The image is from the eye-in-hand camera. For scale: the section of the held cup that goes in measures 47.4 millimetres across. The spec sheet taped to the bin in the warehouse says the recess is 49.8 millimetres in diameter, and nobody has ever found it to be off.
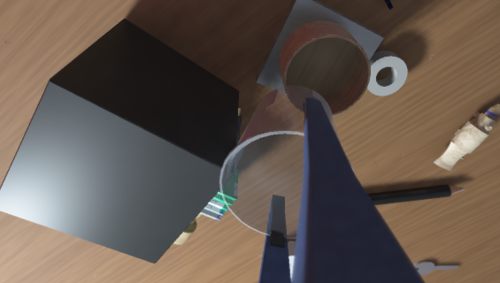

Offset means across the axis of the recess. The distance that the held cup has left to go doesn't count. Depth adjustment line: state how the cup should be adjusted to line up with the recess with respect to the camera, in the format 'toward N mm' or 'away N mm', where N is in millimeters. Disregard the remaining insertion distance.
toward 15.6 mm
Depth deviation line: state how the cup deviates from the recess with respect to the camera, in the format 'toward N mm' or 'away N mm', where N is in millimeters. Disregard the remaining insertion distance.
away 15.6 mm
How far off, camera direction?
15.6 mm too far from the camera.
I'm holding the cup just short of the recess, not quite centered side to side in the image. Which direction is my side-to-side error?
Leftward.
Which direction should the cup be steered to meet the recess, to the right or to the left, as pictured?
It should be steered to the right.
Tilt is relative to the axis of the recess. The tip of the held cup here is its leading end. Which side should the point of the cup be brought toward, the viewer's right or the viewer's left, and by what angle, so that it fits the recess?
The viewer's left, 7.3°
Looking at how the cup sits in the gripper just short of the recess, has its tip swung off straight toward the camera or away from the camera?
Its tip has swung 6.0° away from the camera.
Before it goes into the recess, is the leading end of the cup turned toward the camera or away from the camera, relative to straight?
away
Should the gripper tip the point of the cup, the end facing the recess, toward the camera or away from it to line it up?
Toward the camera
